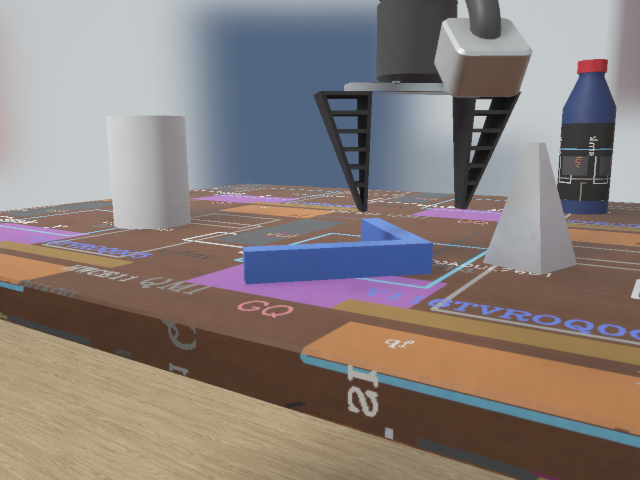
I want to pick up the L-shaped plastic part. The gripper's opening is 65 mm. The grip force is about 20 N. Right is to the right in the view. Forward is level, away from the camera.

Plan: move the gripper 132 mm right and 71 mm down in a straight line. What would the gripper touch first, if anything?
The steel pyramid
